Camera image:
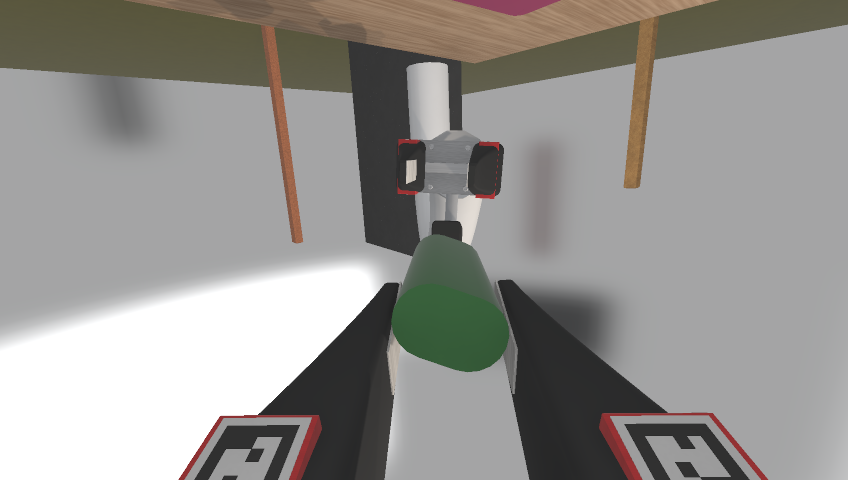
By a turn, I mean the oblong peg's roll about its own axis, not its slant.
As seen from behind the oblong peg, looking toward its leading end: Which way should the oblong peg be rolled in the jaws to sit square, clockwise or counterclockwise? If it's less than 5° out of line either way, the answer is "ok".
Counterclockwise

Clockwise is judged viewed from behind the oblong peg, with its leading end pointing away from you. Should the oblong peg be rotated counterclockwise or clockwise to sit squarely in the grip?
Counterclockwise
